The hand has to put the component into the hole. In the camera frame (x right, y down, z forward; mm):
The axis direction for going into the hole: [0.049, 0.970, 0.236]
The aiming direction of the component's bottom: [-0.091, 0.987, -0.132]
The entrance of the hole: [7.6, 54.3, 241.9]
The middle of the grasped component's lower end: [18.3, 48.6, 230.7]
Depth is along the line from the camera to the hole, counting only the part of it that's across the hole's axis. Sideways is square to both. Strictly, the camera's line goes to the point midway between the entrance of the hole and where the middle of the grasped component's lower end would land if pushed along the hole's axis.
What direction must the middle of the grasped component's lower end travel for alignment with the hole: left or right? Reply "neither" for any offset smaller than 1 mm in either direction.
left
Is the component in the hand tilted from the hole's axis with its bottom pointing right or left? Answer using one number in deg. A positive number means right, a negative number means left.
-7
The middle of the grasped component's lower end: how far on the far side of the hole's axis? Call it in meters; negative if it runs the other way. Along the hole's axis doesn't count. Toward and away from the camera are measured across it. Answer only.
-0.0091
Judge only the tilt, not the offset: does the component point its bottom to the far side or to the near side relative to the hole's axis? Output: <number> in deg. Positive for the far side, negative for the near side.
-22
